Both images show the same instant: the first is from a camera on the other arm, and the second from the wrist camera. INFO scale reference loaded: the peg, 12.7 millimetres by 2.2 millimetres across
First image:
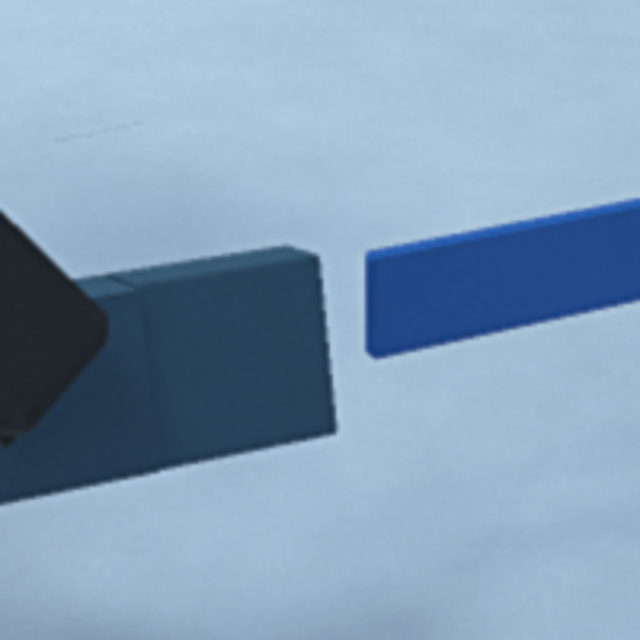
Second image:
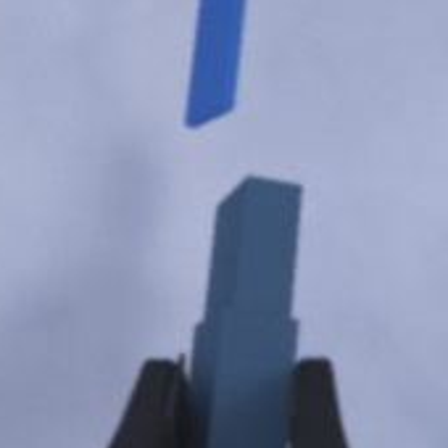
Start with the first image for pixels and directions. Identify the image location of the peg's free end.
(366, 306)
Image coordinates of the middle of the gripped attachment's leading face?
(312, 339)
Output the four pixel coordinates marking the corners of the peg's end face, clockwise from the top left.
(364, 258), (368, 262), (368, 354), (364, 350)
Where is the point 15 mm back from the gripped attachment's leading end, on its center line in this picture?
(179, 363)
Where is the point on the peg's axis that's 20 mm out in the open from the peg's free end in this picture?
(199, 341)
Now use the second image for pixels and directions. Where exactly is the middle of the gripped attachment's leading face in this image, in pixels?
(257, 195)
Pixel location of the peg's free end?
(208, 120)
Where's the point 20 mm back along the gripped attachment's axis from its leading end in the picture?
(244, 320)
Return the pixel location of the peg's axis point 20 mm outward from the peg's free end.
(193, 242)
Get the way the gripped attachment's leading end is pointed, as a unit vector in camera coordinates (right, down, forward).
[0.09, -0.95, 0.30]
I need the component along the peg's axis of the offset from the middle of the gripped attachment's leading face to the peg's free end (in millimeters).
10.8
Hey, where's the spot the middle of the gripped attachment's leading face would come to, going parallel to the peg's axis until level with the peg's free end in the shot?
(264, 130)
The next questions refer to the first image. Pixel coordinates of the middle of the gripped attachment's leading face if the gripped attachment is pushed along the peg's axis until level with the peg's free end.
(403, 319)
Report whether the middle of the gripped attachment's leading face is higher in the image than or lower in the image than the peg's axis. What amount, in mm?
2.2 mm lower
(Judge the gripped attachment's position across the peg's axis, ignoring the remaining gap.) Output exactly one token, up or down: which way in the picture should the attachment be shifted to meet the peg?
up
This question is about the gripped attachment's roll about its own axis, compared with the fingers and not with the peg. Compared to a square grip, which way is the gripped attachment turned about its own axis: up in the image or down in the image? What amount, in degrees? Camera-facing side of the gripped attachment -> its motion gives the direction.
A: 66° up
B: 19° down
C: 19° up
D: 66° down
B
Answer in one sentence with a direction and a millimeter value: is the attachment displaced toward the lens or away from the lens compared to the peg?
It is displaced 9.1 mm toward the lens.
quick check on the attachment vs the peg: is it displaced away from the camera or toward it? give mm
toward the camera, 9.1 mm
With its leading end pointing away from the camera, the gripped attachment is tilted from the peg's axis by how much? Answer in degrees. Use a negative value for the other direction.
0
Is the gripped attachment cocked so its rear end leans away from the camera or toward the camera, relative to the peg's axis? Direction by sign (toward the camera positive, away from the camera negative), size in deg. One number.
0
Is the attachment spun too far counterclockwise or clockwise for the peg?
Counterclockwise
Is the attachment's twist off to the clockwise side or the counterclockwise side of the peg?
counterclockwise
